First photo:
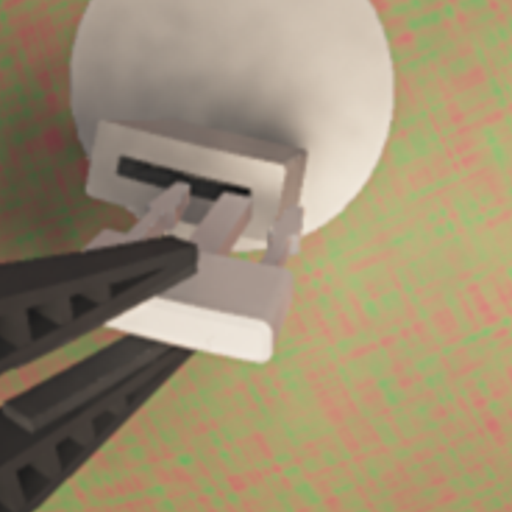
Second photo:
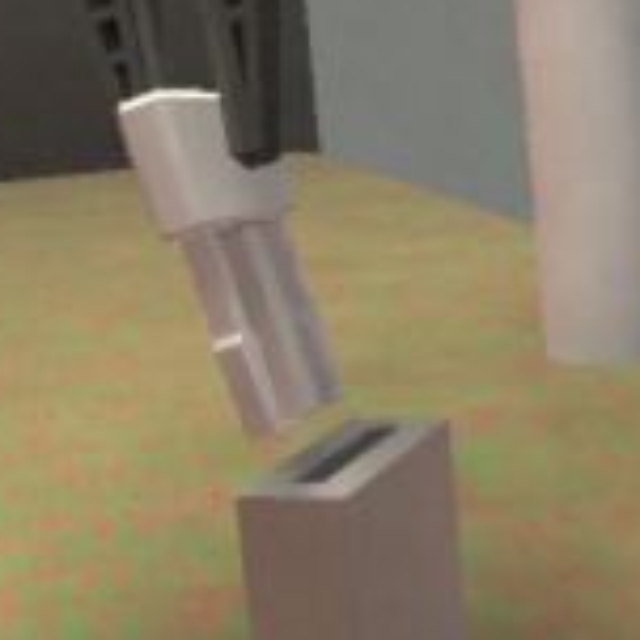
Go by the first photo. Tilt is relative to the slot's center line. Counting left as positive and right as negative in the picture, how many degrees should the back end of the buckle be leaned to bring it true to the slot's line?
-6°
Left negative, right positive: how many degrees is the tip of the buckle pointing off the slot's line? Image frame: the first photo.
6°
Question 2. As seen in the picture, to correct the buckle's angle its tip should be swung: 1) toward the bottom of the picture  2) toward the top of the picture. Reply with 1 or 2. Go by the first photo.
1
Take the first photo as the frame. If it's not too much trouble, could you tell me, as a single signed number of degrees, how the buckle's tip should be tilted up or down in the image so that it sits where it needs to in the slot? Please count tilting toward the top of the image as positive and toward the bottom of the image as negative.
-16°
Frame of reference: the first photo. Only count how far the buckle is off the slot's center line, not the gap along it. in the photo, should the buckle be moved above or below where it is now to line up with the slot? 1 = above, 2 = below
1
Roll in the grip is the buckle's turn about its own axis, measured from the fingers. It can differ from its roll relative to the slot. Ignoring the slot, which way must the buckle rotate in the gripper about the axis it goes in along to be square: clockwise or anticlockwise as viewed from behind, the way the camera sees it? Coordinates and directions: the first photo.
anticlockwise
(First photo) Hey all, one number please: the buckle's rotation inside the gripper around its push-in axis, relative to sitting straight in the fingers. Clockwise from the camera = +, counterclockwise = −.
4°
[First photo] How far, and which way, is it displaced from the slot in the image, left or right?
13.7 mm right
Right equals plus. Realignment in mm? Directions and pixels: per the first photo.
-13.7 mm
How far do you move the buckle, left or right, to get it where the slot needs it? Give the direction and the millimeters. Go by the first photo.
13.7 mm left
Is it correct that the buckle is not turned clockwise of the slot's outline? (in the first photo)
Yes
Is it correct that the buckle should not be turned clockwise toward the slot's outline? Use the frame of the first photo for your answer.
No
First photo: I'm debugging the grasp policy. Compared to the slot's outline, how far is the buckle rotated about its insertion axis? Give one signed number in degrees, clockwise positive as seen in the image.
-4°
